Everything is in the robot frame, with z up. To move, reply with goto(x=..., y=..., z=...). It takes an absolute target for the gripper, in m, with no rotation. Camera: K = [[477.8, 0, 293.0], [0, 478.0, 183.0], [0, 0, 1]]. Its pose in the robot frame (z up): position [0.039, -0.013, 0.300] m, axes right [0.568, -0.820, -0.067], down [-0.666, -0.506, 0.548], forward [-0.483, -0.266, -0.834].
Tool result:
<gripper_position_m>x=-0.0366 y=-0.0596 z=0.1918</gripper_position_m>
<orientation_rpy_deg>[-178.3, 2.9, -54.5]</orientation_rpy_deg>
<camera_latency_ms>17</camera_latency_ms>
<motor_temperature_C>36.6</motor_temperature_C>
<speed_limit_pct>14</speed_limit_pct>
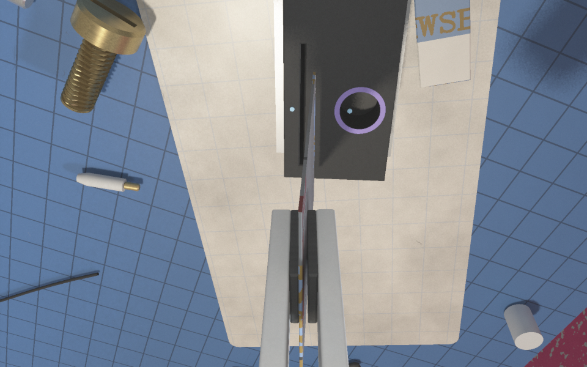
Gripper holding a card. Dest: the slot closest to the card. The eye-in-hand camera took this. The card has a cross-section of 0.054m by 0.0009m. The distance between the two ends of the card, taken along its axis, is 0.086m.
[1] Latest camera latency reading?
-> 17 ms
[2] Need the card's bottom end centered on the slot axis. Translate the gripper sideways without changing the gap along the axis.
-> goto(x=-0.0362, y=-0.0526, z=0.1918)
